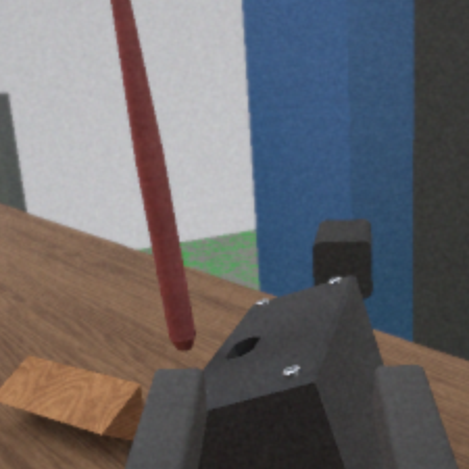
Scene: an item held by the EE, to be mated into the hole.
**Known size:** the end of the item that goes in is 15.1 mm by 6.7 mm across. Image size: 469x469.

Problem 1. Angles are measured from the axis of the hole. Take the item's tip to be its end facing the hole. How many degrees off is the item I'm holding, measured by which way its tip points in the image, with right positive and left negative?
-10°
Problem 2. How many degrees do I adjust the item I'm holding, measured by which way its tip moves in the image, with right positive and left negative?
10°
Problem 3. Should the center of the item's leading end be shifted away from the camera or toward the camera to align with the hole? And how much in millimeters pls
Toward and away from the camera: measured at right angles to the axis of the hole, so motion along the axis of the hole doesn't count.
Unclear from this view: somewhere between 8.0 mm toward and 2.0 mm away. I'd look again from closer, or from another side.
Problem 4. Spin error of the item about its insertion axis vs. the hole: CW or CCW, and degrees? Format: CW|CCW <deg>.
CCW 18
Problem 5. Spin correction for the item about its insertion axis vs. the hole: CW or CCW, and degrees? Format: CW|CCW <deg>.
CW 18
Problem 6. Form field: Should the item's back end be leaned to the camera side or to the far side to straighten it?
The back end should be leaned 11° to the far side.
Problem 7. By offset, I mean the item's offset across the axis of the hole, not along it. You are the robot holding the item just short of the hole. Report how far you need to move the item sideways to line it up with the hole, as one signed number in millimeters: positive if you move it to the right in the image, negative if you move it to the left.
+13.7 mm
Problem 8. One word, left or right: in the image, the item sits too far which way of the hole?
left
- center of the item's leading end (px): (184, 344)
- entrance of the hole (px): (243, 347)
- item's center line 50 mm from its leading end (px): (147, 144)
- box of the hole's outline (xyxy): [225, 336, 260, 359]
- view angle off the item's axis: 67°
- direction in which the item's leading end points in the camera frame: [0.11, 0.90, 0.43]
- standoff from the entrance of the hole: 6.3 mm
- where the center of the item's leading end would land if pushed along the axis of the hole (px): (193, 366)
